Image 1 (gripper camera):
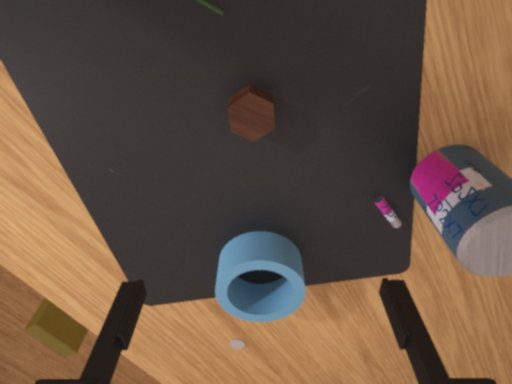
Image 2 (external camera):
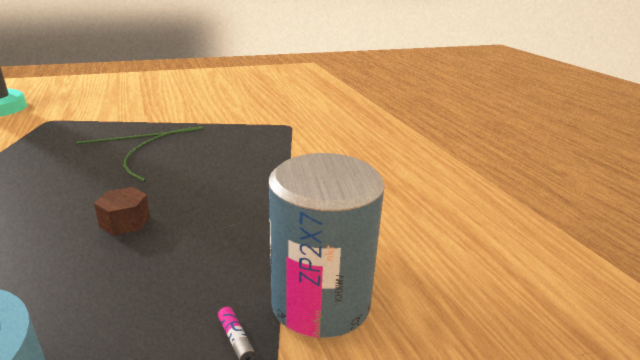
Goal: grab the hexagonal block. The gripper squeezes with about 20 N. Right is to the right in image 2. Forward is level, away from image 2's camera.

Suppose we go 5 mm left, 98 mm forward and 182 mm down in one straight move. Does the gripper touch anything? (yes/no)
no
